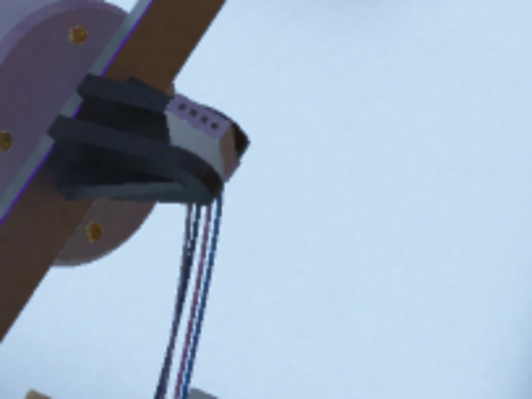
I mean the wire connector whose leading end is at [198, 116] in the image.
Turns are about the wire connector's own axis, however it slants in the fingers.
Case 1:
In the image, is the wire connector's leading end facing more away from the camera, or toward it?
Toward

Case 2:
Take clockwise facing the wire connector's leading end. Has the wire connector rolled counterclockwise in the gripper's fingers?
No
